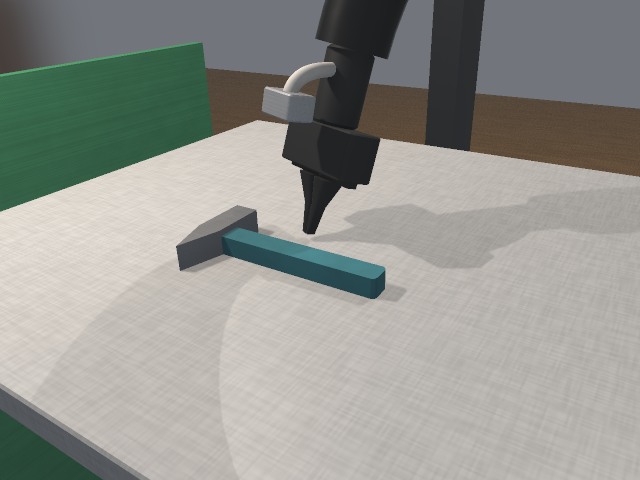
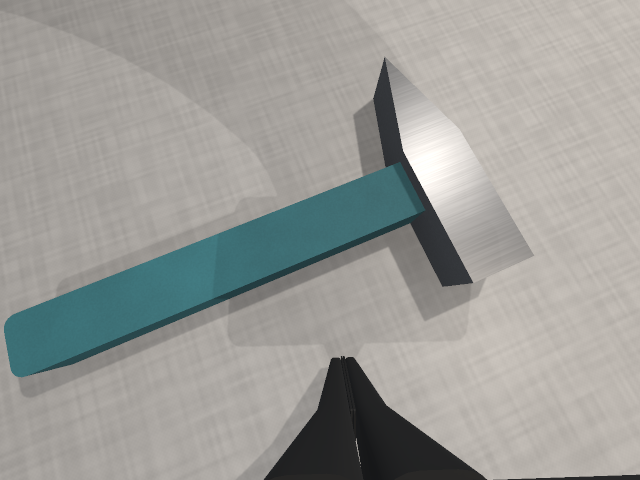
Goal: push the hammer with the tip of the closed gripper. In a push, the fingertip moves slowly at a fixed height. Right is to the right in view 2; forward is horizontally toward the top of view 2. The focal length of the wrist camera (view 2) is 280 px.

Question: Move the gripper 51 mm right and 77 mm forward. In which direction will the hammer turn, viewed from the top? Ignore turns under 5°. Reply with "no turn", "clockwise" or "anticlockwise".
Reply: anticlockwise
